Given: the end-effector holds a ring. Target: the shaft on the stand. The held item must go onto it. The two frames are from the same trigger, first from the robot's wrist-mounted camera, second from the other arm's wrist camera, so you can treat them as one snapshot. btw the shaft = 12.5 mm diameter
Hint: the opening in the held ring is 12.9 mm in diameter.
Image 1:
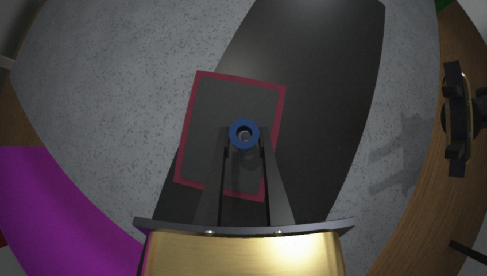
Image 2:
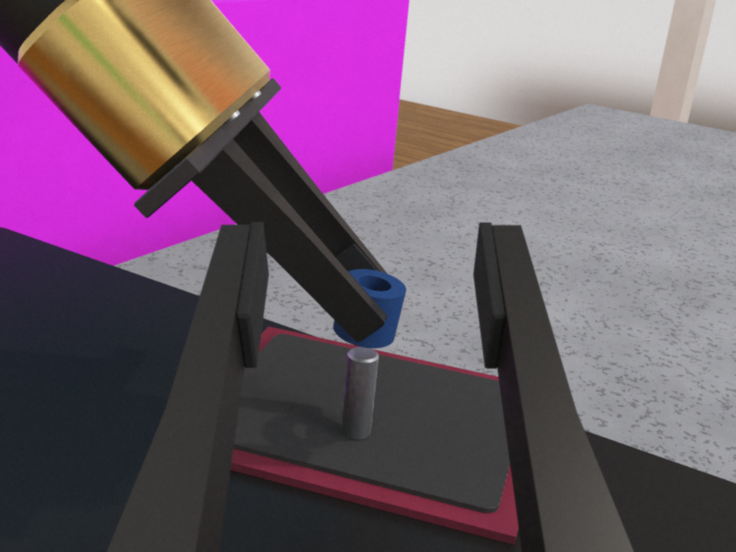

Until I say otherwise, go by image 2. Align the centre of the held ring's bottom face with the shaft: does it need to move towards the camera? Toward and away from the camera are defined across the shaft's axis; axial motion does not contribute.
Yes
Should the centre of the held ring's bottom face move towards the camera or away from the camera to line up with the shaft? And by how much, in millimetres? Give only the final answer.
Towards, 1.6 mm
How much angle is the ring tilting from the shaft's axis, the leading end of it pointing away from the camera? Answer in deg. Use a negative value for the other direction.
1.2
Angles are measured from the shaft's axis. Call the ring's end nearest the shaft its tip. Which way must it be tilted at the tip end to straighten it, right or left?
right
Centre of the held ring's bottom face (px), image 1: [244, 137]
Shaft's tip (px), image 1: [245, 136]
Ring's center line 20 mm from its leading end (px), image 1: [244, 133]
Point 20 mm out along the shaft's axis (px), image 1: [245, 136]
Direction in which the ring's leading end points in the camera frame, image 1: [0.00, 0.14, 0.99]
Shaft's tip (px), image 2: [363, 353]
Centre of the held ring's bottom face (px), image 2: [363, 332]
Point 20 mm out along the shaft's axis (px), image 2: [367, 307]
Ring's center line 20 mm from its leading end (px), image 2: [373, 287]
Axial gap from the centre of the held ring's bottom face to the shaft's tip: 8.3 mm
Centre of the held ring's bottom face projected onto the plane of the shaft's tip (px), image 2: [361, 351]
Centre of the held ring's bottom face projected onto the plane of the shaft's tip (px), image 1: [244, 137]
